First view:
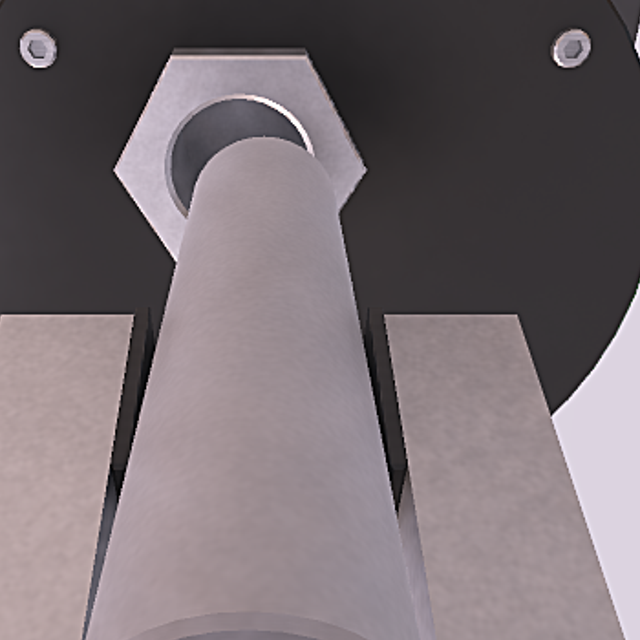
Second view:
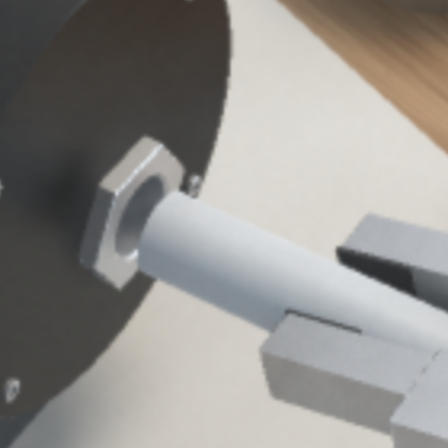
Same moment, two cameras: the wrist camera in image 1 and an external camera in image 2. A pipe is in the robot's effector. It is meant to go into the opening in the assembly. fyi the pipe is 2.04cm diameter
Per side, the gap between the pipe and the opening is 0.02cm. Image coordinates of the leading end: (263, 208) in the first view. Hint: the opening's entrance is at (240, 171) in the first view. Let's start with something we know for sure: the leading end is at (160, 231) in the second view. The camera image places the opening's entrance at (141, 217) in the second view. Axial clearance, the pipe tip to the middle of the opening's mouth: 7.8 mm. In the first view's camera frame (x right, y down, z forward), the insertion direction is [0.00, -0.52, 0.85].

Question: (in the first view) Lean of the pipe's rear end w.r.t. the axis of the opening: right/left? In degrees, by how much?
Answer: 1° left
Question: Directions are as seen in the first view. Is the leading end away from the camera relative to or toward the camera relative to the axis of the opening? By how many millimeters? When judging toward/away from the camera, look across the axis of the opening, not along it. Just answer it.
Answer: 2.7 mm away
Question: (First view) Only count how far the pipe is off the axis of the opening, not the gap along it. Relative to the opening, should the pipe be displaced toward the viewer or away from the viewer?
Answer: Toward the viewer
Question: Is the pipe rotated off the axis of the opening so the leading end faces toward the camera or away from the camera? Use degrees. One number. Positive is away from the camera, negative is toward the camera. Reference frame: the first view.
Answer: 0
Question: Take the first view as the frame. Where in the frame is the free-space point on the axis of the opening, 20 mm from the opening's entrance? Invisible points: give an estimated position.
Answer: (237, 221)
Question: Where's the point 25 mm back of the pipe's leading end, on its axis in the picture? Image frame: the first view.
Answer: (262, 284)
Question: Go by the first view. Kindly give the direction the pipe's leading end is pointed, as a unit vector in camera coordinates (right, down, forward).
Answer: [0.01, -0.52, 0.86]
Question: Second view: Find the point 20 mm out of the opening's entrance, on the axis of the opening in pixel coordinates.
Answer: (213, 251)
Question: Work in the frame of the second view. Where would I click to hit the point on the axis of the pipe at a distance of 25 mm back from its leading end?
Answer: (253, 275)
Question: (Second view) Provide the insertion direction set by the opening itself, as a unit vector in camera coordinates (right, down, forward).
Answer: [-0.84, -0.35, 0.41]
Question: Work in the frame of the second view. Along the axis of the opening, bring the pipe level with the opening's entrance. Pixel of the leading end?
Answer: (132, 218)
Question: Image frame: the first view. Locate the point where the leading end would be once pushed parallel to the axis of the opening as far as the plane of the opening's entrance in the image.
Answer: (263, 189)
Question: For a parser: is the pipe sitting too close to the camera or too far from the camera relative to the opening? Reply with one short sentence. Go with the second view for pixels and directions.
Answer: It is too close to the camera.
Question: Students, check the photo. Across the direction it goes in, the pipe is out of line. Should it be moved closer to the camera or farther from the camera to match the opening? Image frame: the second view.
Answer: Farther
